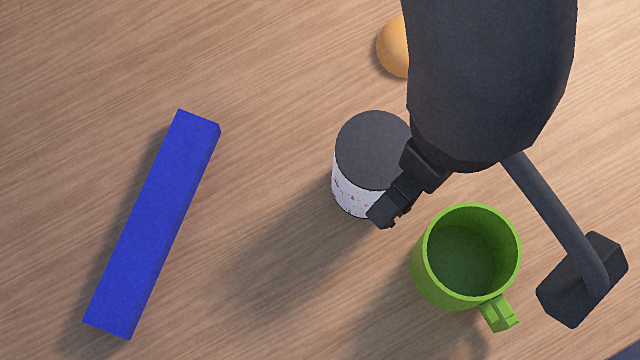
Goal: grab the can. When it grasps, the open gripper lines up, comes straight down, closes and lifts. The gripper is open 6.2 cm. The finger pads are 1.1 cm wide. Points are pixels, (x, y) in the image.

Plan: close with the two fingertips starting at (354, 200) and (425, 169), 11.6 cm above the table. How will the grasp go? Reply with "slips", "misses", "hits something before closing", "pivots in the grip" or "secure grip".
slips
